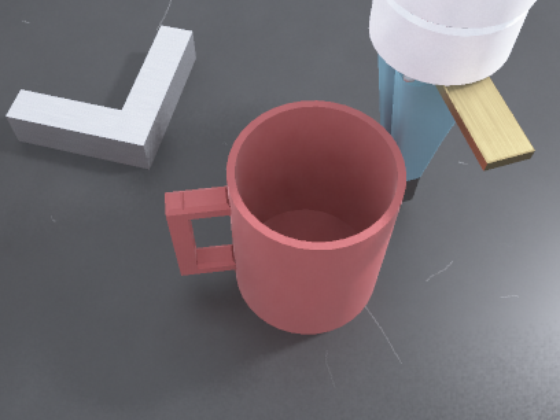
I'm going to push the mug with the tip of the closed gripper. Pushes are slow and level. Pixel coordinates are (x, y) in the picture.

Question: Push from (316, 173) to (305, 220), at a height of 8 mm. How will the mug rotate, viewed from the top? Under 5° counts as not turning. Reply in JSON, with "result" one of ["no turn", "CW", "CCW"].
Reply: {"result": "no turn"}
